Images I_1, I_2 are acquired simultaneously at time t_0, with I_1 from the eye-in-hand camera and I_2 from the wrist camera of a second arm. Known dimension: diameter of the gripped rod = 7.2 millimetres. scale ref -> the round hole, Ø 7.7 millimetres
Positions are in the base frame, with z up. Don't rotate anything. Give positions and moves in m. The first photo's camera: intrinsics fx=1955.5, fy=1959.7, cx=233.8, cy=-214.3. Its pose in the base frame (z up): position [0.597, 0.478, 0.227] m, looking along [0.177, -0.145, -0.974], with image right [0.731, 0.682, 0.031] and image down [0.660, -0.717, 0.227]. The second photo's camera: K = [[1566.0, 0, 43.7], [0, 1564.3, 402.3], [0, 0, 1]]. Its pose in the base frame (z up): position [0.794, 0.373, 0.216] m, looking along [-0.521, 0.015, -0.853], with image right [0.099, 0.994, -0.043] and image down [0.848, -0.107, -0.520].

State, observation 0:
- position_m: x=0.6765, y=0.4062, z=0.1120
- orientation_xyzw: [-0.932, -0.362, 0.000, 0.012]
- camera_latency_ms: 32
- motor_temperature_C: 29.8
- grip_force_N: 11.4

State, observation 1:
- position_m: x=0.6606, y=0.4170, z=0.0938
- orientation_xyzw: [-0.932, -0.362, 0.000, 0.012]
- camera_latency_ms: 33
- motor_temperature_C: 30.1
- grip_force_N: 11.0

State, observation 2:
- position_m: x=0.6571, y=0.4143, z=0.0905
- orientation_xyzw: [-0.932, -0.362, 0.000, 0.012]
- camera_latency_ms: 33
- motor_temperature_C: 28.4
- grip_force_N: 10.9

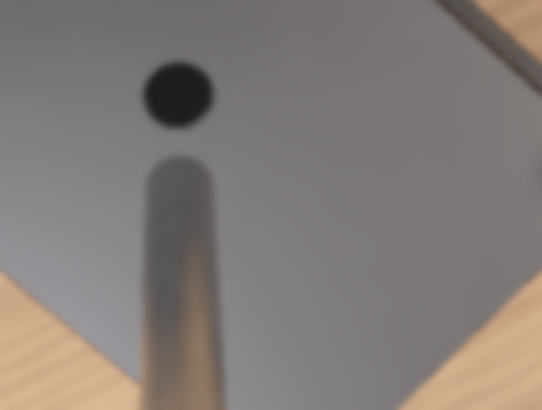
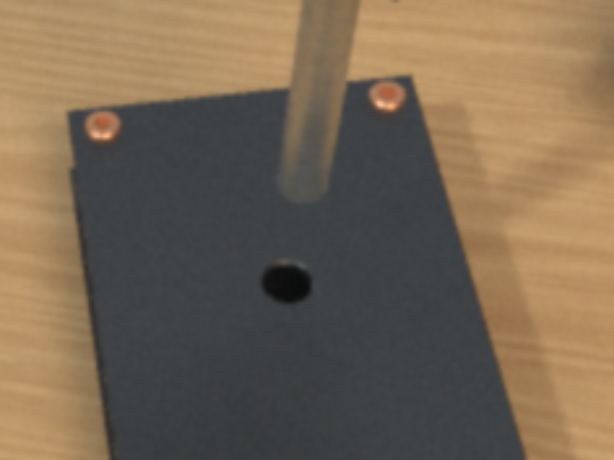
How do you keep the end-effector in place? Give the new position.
x=0.6571, y=0.4143, z=0.0905
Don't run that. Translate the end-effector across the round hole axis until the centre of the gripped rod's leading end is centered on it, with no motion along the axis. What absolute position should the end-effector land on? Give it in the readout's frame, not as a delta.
x=0.6569, y=0.4144, z=0.0905
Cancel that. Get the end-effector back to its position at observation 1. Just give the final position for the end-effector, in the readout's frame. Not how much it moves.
x=0.6606, y=0.4170, z=0.0938
